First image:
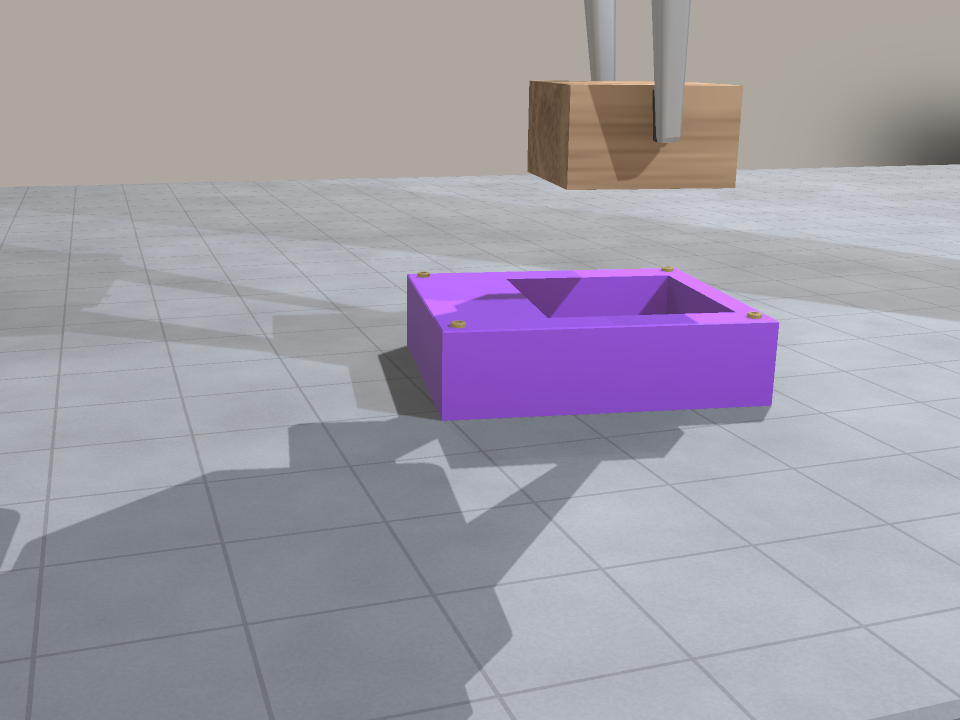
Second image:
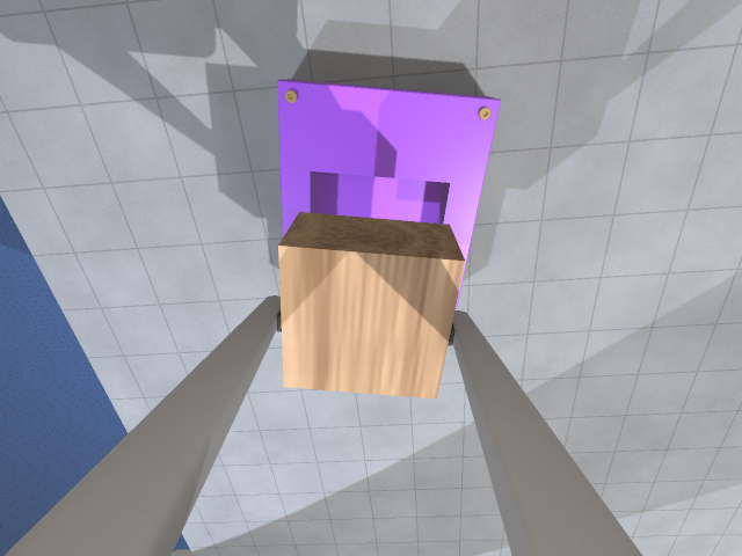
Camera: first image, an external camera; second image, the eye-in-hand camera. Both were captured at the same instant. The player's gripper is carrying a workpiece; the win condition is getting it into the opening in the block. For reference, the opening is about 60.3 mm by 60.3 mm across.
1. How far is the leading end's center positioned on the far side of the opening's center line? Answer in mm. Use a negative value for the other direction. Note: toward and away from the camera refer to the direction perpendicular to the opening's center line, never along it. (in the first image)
-1
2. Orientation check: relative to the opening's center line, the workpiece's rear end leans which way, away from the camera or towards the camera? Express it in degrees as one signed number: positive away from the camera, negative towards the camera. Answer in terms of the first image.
-0.4
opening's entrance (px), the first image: x=613, y=294
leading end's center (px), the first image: x=625, y=179
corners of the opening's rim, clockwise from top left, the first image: x=506, y=279, x=668, y=275, x=736, y=312, x=547, y=317
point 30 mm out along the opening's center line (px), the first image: x=618, y=204
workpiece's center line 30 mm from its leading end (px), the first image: x=629, y=83
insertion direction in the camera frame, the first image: [-0.01, 0.96, 0.27]
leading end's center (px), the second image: x=369, y=284
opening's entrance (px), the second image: x=374, y=242
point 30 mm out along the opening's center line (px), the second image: x=373, y=271
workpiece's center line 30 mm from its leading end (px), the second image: x=365, y=330
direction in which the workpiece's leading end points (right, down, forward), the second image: [0.03, -0.46, 0.89]
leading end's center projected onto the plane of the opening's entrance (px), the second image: x=371, y=244
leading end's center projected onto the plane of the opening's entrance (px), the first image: x=619, y=295
